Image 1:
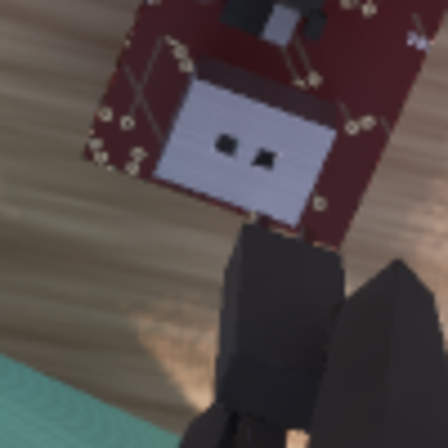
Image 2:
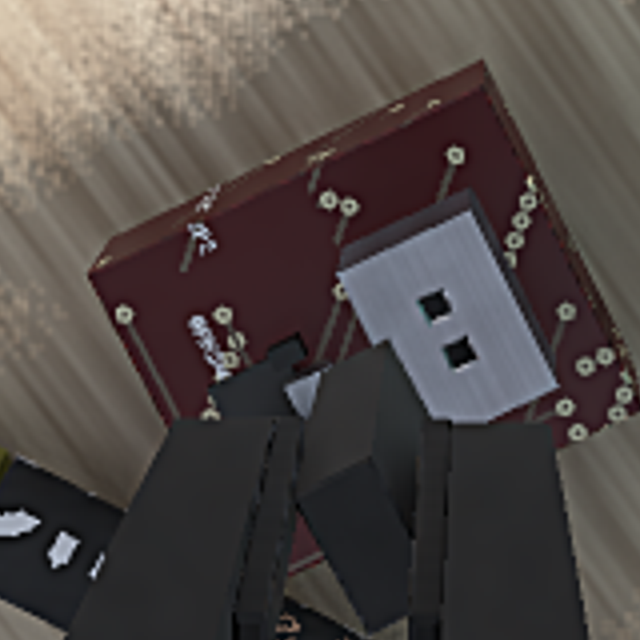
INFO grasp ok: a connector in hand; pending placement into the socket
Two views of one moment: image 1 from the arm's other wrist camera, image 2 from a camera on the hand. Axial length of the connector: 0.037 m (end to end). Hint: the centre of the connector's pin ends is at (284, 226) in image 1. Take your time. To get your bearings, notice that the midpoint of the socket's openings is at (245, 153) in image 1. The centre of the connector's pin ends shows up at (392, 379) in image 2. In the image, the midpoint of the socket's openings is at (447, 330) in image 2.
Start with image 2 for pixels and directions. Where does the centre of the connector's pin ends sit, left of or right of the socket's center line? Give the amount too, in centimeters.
left, 0.45 cm
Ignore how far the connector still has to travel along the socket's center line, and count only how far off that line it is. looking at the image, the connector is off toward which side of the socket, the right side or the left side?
the left side
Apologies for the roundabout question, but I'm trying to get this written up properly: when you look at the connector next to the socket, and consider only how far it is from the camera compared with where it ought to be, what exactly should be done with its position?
Move it farther from the camera
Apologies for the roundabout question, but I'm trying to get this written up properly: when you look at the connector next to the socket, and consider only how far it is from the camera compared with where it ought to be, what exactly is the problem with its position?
It's too close to the camera
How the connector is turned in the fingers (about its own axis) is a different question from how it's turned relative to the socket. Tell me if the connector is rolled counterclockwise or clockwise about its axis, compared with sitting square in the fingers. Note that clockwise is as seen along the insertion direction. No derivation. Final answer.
counterclockwise
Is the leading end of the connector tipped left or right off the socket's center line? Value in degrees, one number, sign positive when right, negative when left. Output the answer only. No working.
0
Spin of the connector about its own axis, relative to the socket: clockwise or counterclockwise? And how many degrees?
counterclockwise, 2 degrees
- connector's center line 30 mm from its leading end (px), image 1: (281, 360)
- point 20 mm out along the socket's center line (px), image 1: (240, 220)
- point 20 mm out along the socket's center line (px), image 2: (443, 398)
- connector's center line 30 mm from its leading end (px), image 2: (374, 511)
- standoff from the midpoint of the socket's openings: 2.33 cm
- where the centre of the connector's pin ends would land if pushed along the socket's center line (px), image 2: (402, 302)
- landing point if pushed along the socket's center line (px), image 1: (286, 147)
